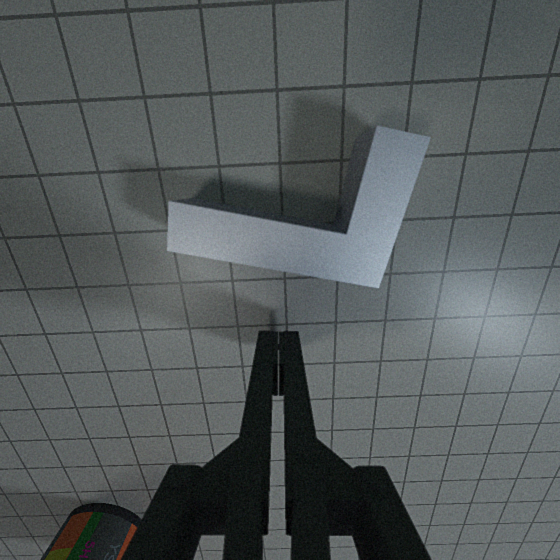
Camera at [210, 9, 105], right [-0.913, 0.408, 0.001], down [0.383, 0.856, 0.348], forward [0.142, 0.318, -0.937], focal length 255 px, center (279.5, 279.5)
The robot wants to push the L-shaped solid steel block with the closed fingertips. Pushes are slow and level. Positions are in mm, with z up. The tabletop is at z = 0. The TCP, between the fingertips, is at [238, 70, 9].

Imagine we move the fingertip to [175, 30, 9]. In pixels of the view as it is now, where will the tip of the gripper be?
[393, 201]

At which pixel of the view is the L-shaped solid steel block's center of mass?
[306, 225]

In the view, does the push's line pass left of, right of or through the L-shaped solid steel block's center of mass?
Right of it

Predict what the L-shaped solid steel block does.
It slides, and turns counterclockwise by about 35° (seen from above).

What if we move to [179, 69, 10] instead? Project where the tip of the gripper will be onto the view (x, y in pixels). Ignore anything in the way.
[410, 296]

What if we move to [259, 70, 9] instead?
[236, 362]

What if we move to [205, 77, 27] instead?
[369, 358]

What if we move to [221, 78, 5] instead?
[321, 341]

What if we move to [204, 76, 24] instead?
[368, 349]
